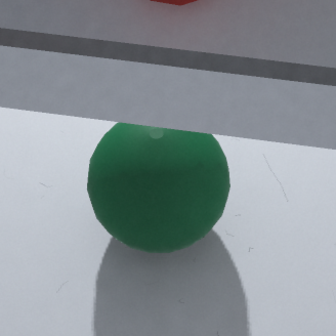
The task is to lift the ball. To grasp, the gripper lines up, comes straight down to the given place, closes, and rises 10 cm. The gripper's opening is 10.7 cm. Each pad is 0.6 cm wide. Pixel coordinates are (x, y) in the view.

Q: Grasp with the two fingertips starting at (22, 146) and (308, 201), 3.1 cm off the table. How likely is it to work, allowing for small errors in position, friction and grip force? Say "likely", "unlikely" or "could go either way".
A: likely
